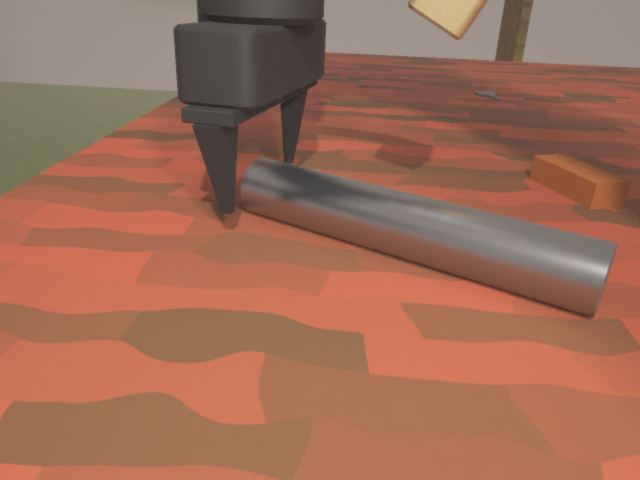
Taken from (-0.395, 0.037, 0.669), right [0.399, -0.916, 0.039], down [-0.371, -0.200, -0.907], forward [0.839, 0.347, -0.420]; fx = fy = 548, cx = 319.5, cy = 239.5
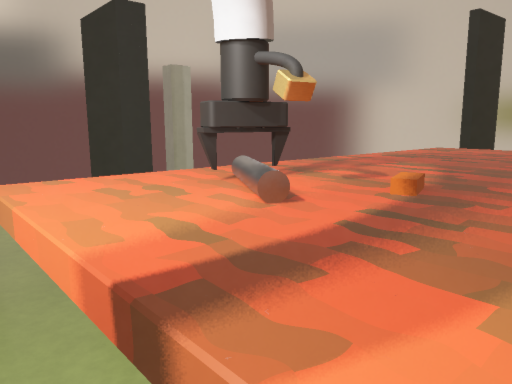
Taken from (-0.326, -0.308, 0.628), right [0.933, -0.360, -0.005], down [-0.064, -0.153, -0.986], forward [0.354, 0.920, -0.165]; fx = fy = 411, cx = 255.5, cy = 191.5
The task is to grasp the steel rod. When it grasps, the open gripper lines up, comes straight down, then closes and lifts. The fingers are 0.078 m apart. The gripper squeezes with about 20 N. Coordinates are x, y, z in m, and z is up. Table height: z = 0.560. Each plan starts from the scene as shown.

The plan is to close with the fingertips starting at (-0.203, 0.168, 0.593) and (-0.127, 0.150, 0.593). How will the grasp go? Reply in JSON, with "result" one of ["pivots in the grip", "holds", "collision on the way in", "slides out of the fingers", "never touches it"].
{"result": "never touches it"}

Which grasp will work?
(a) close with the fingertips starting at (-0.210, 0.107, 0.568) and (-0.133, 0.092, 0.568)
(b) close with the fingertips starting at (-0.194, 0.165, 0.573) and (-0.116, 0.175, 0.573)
(a)
